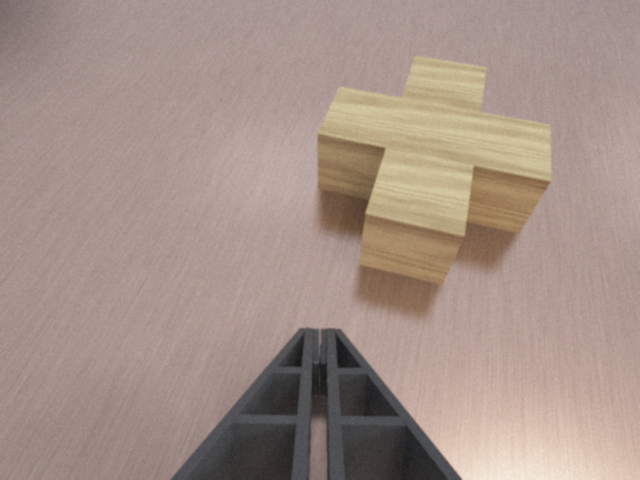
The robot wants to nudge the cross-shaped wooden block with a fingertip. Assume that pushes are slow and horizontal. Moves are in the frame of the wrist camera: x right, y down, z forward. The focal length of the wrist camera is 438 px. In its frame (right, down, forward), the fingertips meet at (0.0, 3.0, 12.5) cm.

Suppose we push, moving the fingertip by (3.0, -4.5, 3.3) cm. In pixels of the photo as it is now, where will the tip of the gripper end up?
(402, 198)

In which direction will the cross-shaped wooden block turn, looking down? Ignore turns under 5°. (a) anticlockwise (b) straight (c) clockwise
b
